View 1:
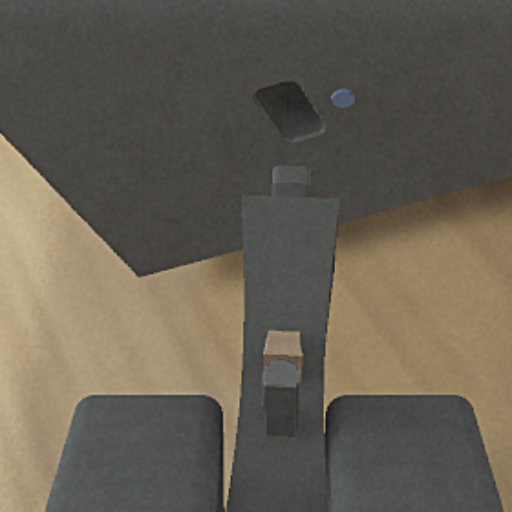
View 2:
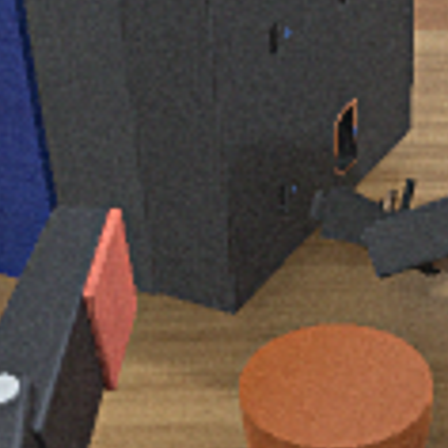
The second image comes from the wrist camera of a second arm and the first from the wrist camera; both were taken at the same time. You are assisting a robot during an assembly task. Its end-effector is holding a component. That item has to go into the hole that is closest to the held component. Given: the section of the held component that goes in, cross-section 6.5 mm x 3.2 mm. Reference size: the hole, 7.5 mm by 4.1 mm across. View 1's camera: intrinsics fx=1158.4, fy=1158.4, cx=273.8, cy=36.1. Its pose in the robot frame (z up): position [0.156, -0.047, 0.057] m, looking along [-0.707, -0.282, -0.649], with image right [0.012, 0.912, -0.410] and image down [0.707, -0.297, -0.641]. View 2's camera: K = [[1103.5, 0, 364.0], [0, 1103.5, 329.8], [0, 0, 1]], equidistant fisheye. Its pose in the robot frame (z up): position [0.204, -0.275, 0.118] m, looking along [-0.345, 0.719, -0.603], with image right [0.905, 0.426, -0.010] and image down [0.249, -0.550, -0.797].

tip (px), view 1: (291, 186)
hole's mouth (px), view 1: (290, 112)
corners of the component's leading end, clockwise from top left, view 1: (272, 164), (311, 165), (309, 208), (273, 206)
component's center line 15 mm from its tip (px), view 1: (284, 354)
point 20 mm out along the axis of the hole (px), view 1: (295, 308)
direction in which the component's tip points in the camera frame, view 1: [0.05, -0.76, 0.65]
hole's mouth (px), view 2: (283, 199)
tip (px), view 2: (315, 205)
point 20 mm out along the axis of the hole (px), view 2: (358, 216)
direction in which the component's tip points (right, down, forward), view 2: [-0.86, -0.34, 0.37]
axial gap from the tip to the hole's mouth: 8.5 mm
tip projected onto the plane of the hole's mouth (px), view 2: (283, 198)
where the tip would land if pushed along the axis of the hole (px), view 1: (289, 110)
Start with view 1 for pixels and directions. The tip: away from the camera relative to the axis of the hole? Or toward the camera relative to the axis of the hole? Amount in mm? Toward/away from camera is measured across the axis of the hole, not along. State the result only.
0.3 mm toward
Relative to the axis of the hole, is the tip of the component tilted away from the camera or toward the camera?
toward
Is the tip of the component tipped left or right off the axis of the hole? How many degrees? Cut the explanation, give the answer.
3° right
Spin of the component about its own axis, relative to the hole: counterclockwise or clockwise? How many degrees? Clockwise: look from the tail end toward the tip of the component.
24° clockwise
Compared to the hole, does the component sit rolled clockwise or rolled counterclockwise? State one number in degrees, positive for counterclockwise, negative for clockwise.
-24
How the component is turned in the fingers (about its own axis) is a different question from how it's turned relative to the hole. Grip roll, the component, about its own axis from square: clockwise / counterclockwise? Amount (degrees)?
0°
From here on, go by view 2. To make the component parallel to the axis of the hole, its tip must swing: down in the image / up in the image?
down
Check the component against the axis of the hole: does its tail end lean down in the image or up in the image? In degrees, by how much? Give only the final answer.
5° down
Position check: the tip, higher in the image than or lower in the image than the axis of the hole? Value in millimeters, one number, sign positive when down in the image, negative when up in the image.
-0.3
